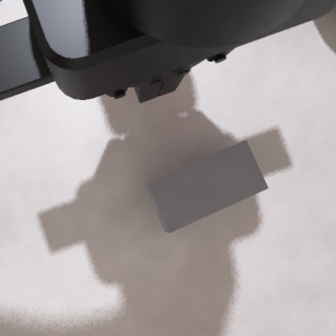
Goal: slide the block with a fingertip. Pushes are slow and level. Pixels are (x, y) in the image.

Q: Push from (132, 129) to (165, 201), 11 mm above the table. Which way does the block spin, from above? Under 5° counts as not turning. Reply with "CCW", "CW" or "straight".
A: CCW
